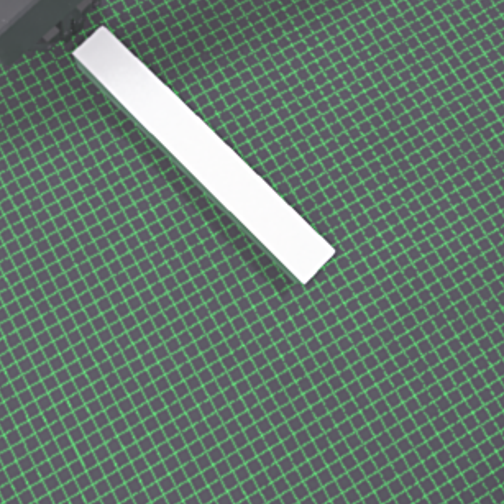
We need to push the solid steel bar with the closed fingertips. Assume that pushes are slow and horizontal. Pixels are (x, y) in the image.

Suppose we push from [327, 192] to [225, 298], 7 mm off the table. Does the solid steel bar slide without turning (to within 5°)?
No.
